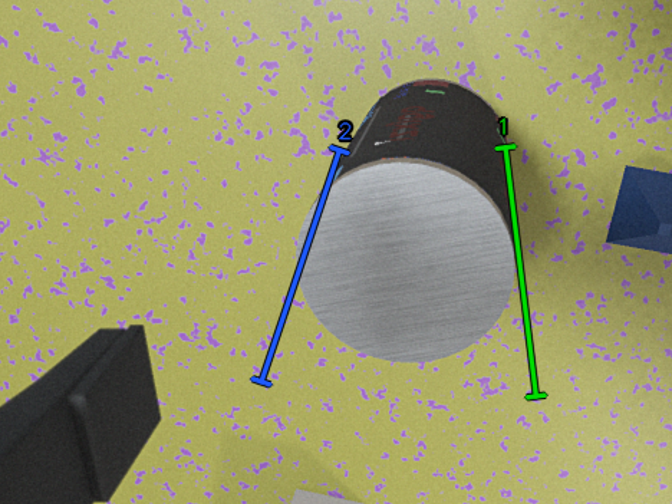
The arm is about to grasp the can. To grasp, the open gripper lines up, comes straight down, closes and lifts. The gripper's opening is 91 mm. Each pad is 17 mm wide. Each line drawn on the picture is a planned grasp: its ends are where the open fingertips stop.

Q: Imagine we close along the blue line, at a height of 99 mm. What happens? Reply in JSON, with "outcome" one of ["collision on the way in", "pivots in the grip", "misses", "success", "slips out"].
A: {"outcome": "collision on the way in"}
